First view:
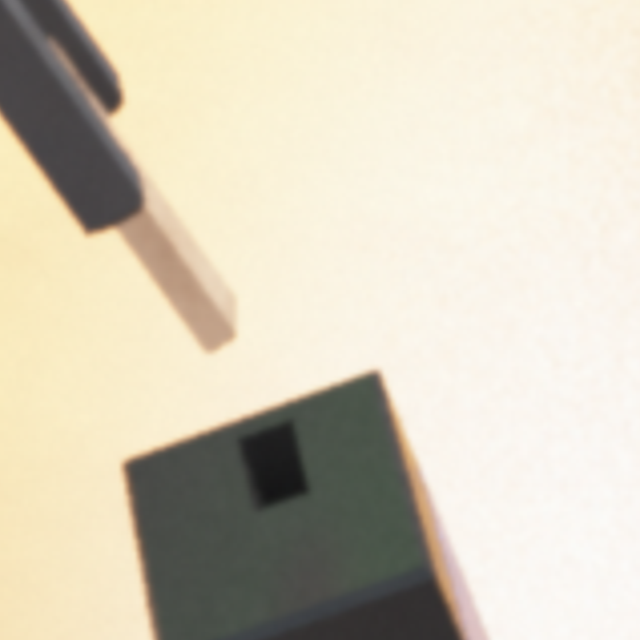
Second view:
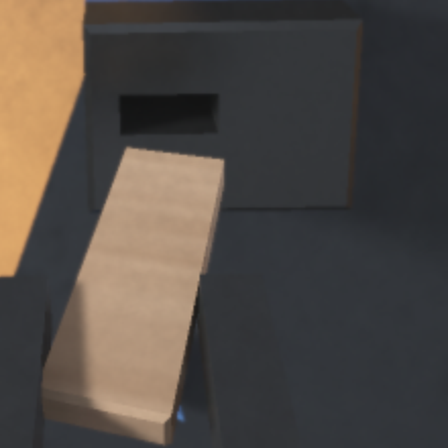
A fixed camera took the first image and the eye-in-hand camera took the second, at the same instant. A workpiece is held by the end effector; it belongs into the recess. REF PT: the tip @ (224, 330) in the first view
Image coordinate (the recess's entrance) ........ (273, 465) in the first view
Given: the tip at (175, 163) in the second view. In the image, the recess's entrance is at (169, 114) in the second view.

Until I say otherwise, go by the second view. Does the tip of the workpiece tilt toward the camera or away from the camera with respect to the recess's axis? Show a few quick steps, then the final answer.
Tip at (175, 163)
30 mm back along its center line: (132, 314)
If it were straight, that would be at (193, 273)
The difference has a component of 41.7 px away from the camera
At about 7.02 px/mm, that's 41.7 / 7.02 = 5.9 mm
Its back end leans asin(5.9 / 30) = 11° that way, so its tip points toward the camera
Answer: toward
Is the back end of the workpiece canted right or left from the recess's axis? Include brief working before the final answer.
Tip at (175, 163)
30 mm back along its center line: (132, 314)
If it were straight, that would be at (193, 273)
The difference has a component of 68.0 px left
At about 8.0 px/mm, that's 68.0 / 8.0 = 8.5 mm
Its back end leans asin(8.5 / 30) = 16° that way, so its tip points right
Answer: left
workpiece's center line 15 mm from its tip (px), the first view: (159, 240)
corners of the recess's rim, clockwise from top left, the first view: (237, 438), (292, 418), (310, 492), (253, 513)
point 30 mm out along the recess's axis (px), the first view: (198, 288)
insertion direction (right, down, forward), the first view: [0.33, 0.78, 0.53]
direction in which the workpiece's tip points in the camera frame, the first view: [0.56, 0.78, 0.26]
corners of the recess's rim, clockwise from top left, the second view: (119, 95), (219, 93), (218, 133), (120, 135)
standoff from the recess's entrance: 22.3 mm
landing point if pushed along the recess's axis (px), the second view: (166, 109)
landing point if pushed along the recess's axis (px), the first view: (279, 461)
